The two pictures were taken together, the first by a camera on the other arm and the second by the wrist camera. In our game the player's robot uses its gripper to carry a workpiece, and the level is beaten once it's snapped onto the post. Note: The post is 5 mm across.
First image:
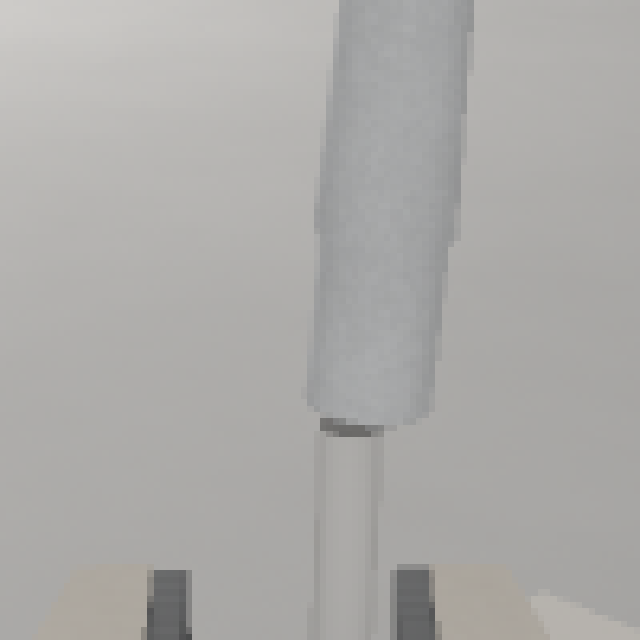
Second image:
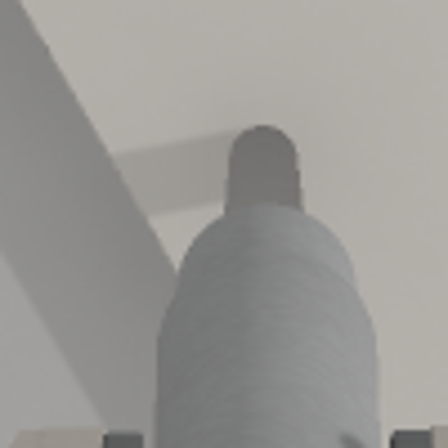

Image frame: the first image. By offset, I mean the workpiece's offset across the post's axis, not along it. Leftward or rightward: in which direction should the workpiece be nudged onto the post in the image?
Leftward

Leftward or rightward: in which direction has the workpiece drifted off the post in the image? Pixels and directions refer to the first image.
Rightward

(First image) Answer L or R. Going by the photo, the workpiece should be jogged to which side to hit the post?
L

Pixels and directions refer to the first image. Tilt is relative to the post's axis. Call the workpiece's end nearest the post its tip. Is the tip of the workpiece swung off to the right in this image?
No.
